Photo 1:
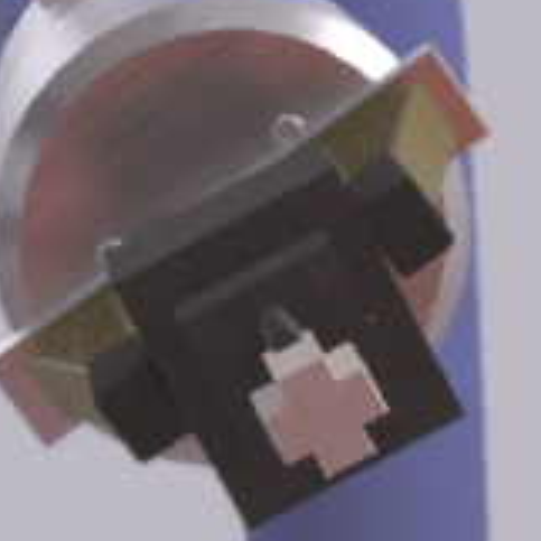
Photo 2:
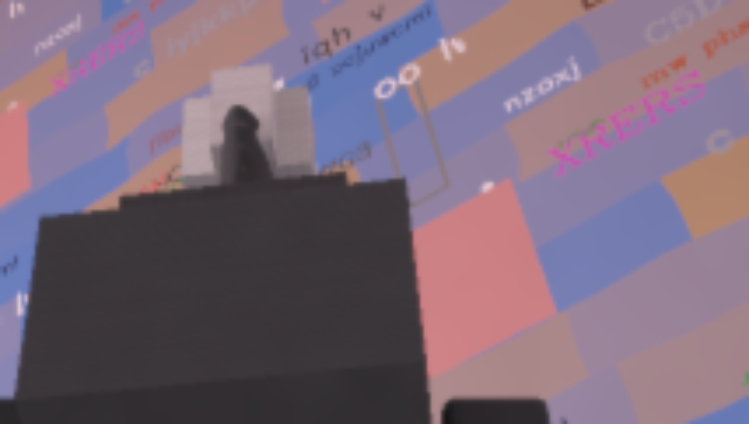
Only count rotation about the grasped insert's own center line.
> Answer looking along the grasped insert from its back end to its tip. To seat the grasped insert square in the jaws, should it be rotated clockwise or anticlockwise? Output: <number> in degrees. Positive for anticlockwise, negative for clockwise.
-8
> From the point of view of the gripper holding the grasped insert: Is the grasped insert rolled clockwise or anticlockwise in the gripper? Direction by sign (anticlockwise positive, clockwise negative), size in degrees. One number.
8
